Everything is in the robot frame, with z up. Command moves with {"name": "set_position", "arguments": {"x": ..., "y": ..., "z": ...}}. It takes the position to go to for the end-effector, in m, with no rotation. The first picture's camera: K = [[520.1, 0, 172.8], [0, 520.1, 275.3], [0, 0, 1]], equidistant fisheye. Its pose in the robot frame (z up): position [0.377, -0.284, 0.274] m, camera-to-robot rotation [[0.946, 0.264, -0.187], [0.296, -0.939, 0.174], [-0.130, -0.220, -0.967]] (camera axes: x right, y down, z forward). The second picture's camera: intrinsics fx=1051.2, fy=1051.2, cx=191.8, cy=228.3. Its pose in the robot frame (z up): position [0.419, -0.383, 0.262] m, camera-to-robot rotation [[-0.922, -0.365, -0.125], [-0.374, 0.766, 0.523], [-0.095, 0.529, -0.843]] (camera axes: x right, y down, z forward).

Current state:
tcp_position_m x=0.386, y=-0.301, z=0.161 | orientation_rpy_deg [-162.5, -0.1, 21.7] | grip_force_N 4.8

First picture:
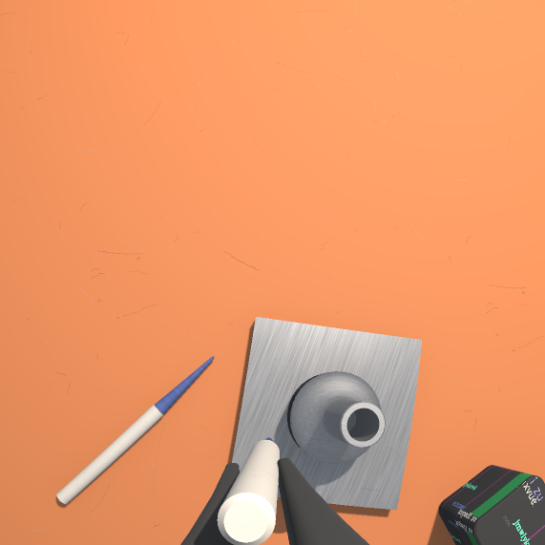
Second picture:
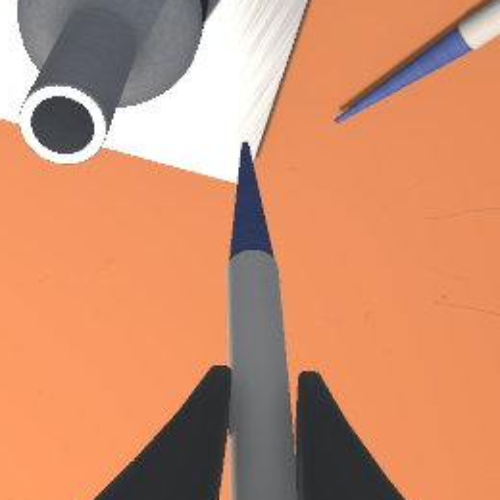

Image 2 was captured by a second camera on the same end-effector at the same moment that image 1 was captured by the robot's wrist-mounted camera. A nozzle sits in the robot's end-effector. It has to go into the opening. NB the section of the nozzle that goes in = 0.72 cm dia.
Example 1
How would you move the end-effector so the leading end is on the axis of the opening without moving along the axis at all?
{"name": "set_position", "arguments": {"x": 0.418, "y": -0.288, "z": 0.161}}

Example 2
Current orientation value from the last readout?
[-162.5, -0.1, 21.7]
